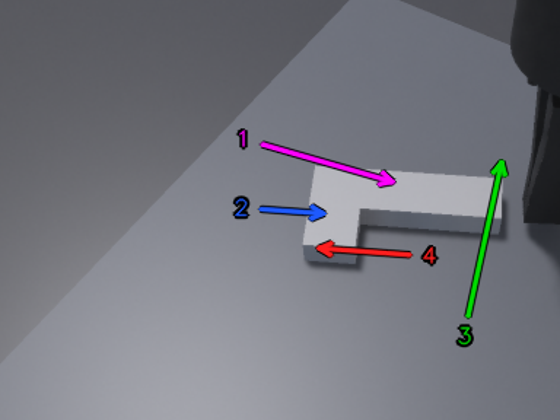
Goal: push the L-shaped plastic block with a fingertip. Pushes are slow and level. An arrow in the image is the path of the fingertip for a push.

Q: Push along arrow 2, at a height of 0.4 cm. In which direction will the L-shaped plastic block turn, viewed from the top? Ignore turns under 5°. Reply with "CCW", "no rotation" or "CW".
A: no rotation
